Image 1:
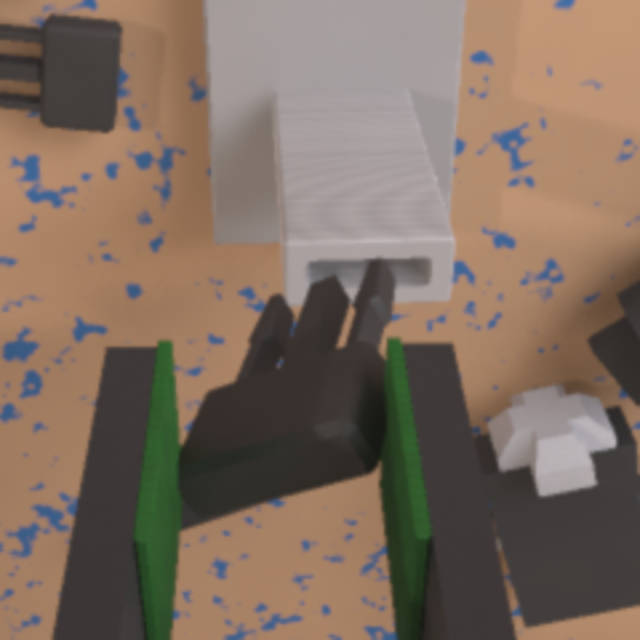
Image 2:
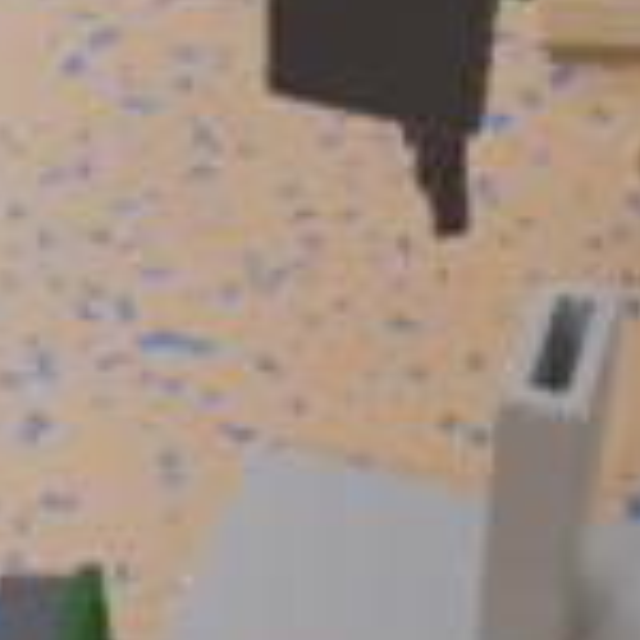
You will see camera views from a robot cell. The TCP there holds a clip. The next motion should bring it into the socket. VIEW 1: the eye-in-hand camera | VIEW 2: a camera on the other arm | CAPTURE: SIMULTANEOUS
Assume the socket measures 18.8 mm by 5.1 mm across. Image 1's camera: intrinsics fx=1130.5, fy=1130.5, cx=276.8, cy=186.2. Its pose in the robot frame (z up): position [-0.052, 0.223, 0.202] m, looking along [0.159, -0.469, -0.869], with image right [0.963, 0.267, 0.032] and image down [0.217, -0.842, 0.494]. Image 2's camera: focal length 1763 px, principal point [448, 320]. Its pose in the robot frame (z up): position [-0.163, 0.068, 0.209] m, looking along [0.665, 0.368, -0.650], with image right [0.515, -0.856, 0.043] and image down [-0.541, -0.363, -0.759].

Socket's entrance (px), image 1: [368, 273]
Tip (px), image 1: [331, 289]
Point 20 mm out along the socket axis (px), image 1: [384, 357]
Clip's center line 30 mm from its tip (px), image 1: [274, 457]
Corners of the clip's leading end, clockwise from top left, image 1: [268, 296], [381, 255], [397, 282], [284, 321]
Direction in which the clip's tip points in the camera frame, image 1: [0.23, -0.48, 0.85]
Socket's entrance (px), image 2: [563, 342]
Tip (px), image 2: [434, 184]
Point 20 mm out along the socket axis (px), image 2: [577, 216]
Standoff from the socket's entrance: 26.4 mm
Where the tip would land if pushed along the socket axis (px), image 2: [426, 356]
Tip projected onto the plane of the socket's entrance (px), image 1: [317, 182]

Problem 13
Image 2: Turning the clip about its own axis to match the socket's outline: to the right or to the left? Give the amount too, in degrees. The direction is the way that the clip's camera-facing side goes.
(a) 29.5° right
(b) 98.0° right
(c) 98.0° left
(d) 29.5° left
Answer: d

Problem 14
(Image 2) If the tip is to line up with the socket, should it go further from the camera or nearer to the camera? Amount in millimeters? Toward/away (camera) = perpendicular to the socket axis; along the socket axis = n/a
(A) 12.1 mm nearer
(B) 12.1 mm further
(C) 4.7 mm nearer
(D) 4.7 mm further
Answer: D

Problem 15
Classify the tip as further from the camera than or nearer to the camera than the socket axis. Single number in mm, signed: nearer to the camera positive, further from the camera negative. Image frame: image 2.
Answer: 4.7

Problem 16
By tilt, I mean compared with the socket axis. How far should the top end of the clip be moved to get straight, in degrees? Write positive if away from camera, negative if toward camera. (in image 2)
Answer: +14.7°

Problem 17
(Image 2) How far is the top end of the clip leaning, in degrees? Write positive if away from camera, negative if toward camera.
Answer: -14.7°

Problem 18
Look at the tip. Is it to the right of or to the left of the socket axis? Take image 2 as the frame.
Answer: Left

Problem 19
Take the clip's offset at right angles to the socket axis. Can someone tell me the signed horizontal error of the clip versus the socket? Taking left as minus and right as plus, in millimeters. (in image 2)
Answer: -16.9 mm

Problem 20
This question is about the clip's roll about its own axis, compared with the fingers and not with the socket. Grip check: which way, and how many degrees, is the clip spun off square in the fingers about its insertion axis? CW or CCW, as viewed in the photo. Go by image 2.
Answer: CCW 29.5°

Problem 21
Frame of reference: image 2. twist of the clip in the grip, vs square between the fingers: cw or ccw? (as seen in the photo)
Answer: ccw

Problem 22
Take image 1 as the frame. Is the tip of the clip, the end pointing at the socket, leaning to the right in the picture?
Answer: Yes

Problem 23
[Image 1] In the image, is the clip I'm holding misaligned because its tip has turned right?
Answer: Yes
